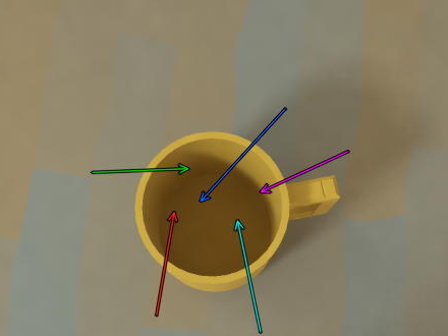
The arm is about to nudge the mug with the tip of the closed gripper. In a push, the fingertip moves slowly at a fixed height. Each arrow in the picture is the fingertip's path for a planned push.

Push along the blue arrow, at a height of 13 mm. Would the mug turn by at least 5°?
Yes
